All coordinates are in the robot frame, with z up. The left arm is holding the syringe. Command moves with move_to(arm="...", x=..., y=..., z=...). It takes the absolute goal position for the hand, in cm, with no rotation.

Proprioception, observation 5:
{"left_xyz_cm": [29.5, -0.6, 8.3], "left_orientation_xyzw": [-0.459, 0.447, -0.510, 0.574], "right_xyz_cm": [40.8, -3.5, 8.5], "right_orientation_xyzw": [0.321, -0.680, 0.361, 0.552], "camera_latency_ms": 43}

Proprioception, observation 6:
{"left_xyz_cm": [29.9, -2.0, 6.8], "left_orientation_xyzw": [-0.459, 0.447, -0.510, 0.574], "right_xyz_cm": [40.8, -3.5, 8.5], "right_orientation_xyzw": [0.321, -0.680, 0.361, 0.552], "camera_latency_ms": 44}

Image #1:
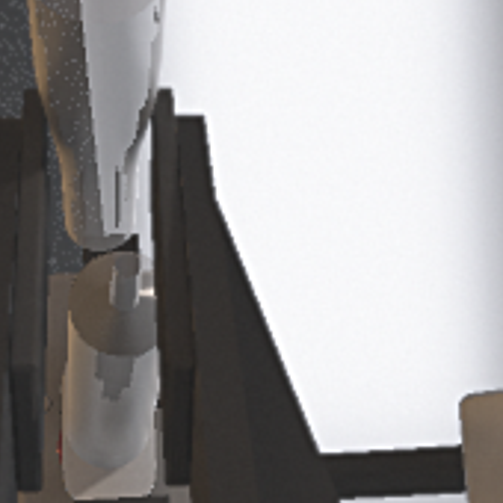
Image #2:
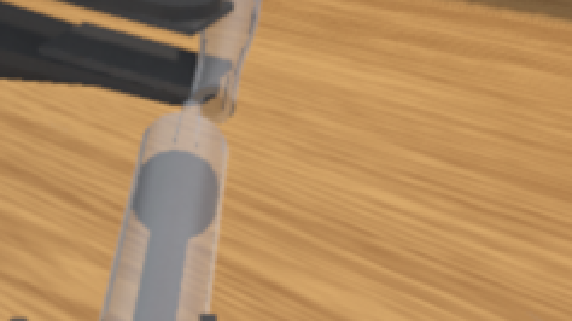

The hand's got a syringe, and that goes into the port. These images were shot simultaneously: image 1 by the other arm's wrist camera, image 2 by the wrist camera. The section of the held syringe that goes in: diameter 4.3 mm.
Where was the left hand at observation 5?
[29.5, -0.6, 8.3]

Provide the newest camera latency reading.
44 ms

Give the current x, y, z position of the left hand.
[29.9, -2.0, 6.8]
